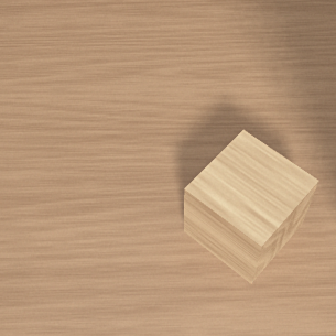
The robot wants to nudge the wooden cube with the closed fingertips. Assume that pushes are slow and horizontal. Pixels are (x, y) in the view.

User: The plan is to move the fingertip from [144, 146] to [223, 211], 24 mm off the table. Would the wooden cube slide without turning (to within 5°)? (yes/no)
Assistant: no

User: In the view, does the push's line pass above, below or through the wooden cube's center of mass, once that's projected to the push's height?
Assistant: Below it

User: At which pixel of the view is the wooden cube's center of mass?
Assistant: [247, 207]

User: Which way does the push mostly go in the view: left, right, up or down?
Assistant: right
